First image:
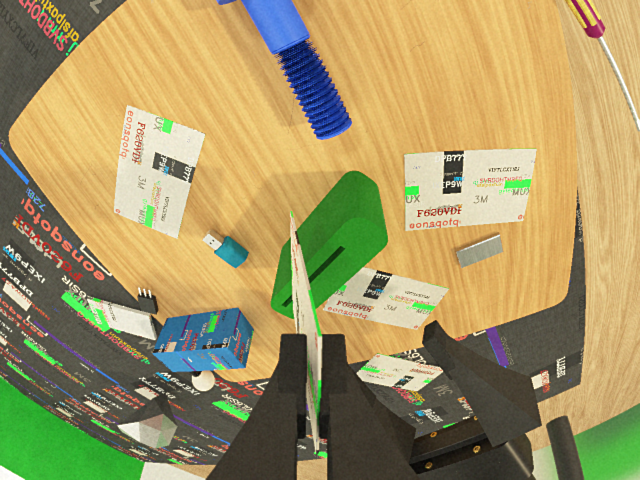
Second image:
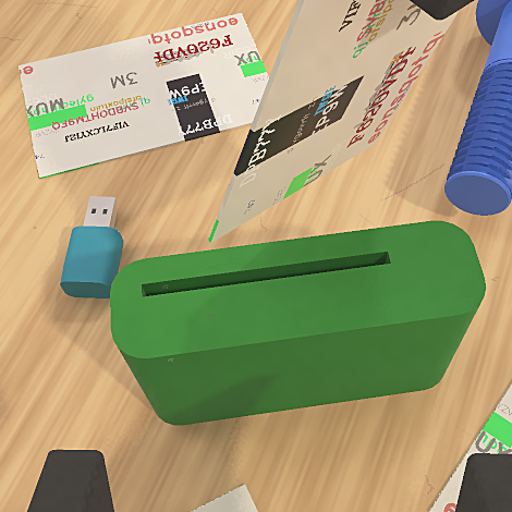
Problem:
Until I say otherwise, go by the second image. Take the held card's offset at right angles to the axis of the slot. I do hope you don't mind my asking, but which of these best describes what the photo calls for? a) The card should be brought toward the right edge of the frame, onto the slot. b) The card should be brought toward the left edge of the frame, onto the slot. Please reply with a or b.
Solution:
b
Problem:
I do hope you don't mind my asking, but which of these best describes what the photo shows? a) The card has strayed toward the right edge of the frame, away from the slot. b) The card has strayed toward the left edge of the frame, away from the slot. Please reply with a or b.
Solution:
a
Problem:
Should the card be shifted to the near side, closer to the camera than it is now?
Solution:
Yes
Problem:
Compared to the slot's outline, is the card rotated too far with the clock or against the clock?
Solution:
against
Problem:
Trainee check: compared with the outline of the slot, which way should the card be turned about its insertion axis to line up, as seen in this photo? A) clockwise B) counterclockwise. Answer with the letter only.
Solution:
A
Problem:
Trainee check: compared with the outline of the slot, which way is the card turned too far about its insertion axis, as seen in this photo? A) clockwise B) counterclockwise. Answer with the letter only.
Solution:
B
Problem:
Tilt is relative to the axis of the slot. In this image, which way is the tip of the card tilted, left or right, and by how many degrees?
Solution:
Left, 18 degrees
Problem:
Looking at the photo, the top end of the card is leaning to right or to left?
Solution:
right
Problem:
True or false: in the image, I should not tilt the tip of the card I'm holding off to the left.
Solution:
True
